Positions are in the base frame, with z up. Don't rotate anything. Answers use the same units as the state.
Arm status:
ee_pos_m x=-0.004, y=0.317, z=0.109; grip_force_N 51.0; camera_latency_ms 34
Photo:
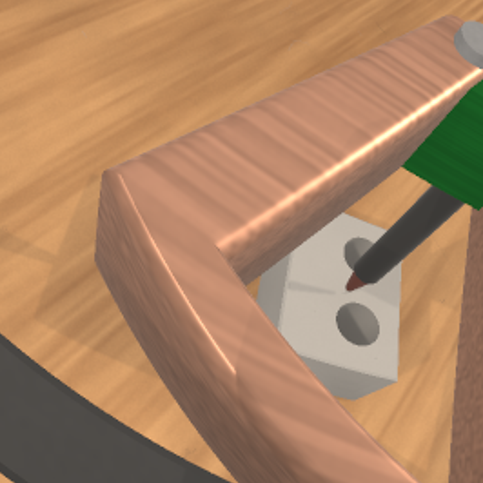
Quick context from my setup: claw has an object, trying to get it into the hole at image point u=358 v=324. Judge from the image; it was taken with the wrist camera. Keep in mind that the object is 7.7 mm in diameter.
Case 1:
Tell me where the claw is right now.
x=-0.004, y=0.317, z=0.109

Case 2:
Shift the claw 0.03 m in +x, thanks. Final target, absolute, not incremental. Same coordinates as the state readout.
x=0.026, y=0.317, z=0.109

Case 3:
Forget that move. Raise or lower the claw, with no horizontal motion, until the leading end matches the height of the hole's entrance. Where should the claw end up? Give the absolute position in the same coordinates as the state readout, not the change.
x=-0.004, y=0.317, z=0.108
